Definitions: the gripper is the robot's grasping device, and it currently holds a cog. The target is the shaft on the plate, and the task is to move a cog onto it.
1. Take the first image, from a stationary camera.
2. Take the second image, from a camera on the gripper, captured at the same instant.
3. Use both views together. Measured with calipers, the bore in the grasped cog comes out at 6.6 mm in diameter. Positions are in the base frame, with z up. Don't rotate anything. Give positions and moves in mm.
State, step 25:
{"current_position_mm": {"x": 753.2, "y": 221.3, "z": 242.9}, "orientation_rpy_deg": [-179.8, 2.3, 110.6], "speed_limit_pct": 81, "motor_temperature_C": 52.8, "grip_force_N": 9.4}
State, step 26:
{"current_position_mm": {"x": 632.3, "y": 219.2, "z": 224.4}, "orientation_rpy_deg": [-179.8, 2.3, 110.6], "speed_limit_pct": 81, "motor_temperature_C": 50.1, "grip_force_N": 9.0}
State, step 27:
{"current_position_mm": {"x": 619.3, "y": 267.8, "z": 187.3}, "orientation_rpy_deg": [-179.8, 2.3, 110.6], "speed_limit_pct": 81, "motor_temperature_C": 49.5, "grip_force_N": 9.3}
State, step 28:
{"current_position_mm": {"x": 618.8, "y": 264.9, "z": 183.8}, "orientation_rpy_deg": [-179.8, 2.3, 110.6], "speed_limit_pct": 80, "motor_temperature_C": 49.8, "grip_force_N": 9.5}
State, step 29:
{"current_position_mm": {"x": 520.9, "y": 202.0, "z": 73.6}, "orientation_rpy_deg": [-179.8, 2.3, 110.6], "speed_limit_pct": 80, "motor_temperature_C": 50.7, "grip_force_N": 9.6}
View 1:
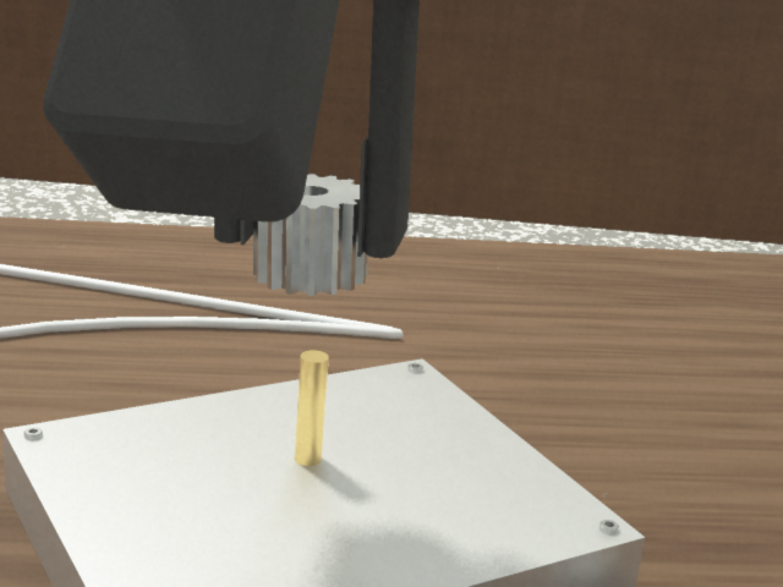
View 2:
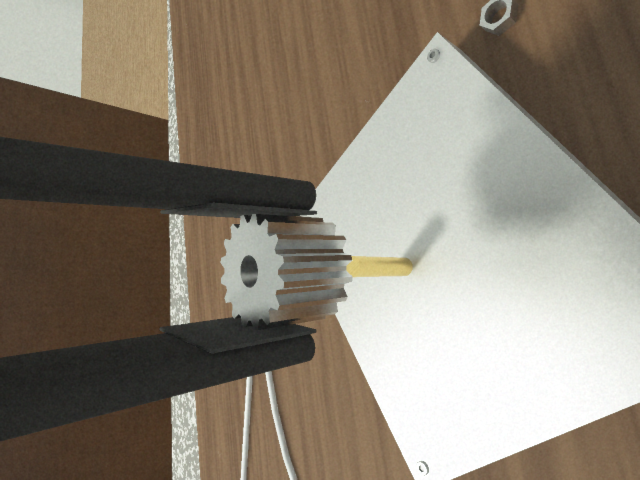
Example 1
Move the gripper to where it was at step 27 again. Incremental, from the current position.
{"x": 98.4, "y": 65.8, "z": 113.7}
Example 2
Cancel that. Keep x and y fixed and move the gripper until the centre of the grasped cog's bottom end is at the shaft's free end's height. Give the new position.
{"x": 520.9, "y": 202.0, "z": 50.6}
